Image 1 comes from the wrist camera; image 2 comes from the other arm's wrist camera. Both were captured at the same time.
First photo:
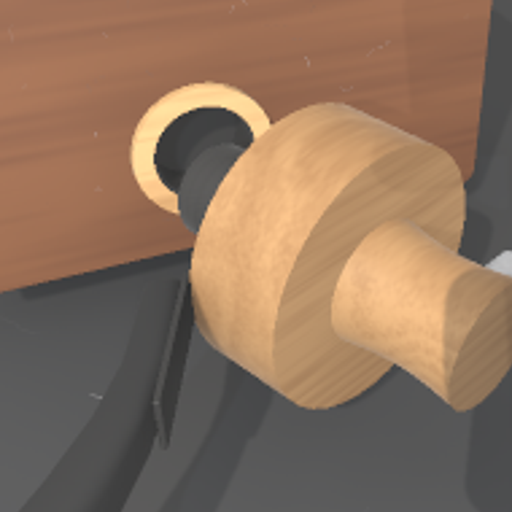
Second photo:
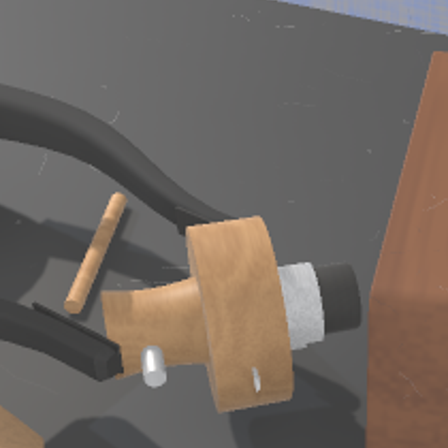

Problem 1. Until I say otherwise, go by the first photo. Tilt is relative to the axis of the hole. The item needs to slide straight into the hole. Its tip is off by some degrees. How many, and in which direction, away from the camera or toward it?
11 degrees, toward the camera.
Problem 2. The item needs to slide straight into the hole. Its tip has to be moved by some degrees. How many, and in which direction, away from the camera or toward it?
11 degrees, away from the camera.
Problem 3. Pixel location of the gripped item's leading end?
(214, 188)
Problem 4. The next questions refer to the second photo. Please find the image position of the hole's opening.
(397, 303)
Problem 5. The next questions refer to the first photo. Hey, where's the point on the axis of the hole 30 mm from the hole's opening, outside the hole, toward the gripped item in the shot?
(263, 243)
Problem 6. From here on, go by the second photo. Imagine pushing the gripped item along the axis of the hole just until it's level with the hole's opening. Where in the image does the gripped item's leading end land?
(398, 300)
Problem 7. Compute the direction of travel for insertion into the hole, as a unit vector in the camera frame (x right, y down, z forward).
[0.99, 0.11, -0.10]
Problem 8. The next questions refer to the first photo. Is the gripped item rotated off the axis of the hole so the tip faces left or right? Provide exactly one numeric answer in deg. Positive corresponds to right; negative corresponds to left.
-22
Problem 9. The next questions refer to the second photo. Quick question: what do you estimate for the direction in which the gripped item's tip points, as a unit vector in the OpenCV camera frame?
[0.96, -0.17, 0.21]
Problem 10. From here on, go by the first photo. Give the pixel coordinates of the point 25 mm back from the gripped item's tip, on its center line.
(321, 249)
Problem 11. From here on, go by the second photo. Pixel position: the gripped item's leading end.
(353, 295)
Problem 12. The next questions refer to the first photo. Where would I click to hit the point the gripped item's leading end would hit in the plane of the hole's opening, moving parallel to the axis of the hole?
(195, 157)
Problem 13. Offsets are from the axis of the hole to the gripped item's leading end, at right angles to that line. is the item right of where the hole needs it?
no
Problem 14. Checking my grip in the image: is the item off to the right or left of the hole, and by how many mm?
Left, 2.0 mm
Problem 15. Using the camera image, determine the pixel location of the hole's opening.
(205, 154)
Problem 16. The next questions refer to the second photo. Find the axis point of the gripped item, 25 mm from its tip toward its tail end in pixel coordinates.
(251, 312)
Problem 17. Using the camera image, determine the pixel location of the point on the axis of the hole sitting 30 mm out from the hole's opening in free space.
(275, 290)
